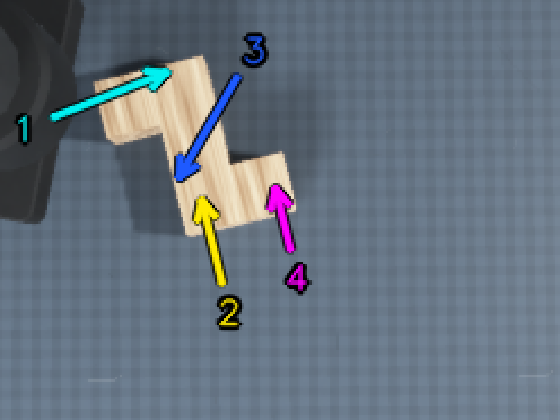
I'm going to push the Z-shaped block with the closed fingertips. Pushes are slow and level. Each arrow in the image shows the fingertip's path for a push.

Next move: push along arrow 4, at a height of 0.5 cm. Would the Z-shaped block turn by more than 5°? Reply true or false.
true

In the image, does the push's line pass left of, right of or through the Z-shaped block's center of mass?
Right of it

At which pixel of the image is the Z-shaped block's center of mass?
(197, 148)

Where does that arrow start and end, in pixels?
From (290, 249) to (275, 188)
